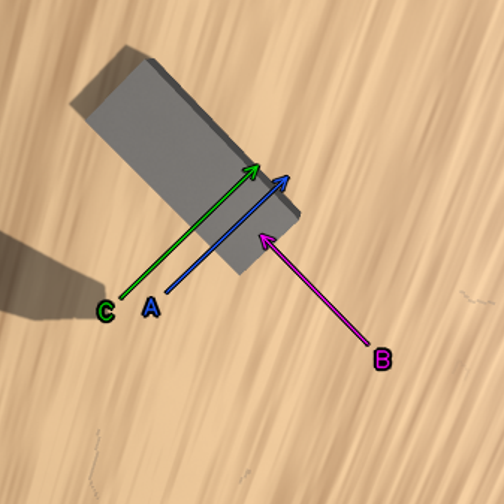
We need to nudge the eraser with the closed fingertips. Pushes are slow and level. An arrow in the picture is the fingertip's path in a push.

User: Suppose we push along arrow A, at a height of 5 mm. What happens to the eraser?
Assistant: It slides, and turns counterclockwise by about 50° (seen from above).
